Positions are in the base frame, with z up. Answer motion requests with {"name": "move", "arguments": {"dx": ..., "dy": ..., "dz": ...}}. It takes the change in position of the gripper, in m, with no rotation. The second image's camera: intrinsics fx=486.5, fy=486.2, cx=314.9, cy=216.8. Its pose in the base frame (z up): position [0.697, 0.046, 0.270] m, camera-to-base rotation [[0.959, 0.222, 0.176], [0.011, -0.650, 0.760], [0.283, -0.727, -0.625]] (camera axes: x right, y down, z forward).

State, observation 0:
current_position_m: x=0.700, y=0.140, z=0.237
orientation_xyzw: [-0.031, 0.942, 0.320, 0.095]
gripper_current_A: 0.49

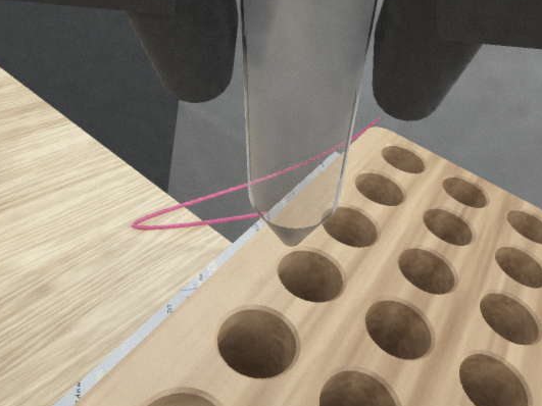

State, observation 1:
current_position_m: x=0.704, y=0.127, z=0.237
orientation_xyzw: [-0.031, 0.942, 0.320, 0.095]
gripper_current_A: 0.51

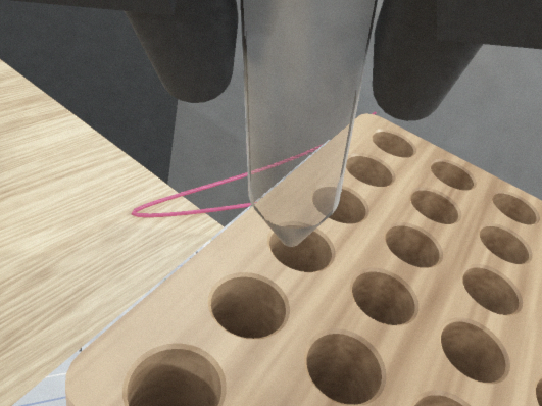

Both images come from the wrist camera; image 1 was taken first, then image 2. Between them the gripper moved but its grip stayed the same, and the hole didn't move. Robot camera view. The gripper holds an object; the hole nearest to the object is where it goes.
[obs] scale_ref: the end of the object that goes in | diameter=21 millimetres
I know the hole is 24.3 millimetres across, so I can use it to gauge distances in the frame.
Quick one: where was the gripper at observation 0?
x=0.700, y=0.140, z=0.237
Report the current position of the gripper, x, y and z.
x=0.704, y=0.127, z=0.237
